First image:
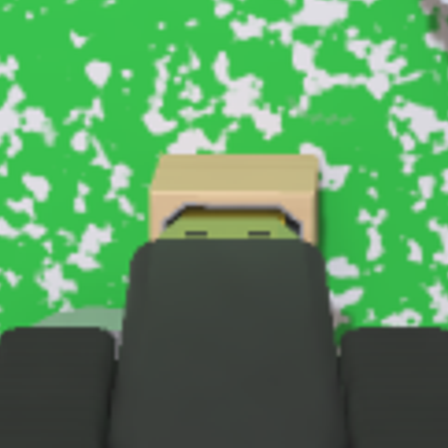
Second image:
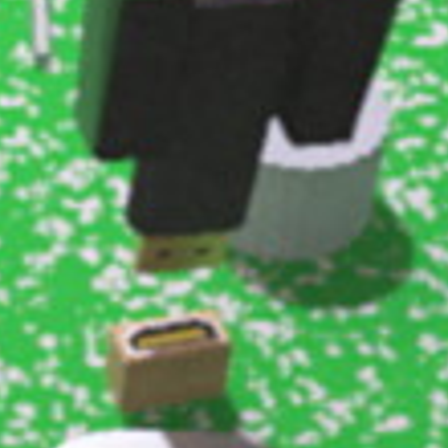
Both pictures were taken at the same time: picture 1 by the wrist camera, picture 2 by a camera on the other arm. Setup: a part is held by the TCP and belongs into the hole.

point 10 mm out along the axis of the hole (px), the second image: x=177, y=289
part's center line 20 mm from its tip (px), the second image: x=197, y=163
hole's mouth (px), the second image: x=171, y=334

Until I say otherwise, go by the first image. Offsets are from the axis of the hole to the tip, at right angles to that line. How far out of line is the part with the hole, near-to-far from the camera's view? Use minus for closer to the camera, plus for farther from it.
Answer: -3.9 mm

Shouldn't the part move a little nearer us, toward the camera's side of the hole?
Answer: No
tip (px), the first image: x=227, y=238
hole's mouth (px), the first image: x=232, y=228
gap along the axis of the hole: 11.8 mm

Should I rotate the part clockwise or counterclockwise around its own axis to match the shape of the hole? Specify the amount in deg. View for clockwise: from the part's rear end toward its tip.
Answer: 1.0° counterclockwise
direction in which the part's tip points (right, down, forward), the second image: [-0.09, 0.70, 0.71]
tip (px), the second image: x=174, y=263

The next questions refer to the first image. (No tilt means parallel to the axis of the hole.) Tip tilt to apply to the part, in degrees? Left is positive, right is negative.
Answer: -4.6°

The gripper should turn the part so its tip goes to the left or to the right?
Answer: So the tip goes to the right.
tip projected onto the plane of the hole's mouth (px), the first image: x=237, y=195
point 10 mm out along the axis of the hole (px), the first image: x=224, y=265
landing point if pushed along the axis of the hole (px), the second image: x=167, y=316

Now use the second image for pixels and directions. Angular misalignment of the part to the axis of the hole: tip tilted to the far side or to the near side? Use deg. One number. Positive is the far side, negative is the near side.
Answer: -2.0

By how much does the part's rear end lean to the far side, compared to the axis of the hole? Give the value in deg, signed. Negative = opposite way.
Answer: 2.0
